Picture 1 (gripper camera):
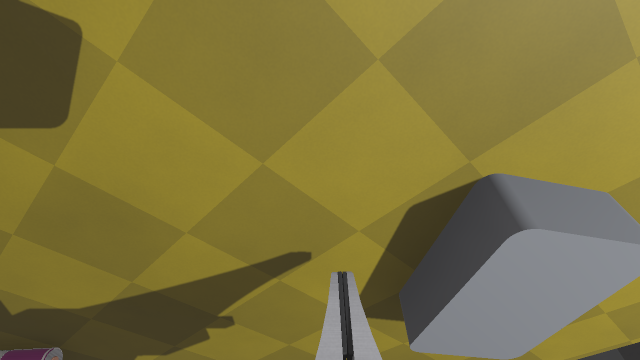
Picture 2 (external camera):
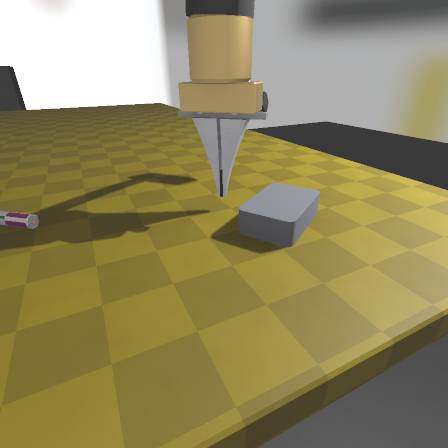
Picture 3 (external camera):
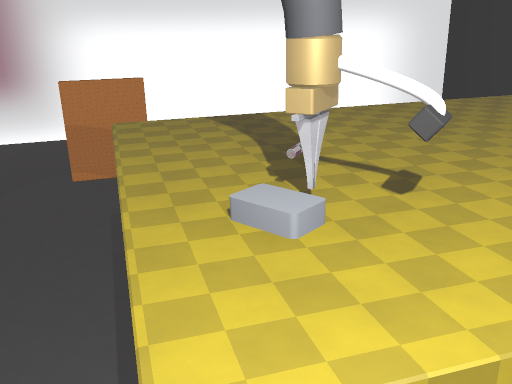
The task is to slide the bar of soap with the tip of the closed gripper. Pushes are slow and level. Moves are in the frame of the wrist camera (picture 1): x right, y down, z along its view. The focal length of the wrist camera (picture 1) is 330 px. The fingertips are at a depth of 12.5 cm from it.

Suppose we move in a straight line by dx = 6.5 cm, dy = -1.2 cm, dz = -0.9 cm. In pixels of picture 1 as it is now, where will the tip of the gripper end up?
(530, 249)

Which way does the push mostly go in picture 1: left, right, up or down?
right

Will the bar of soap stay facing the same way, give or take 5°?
No
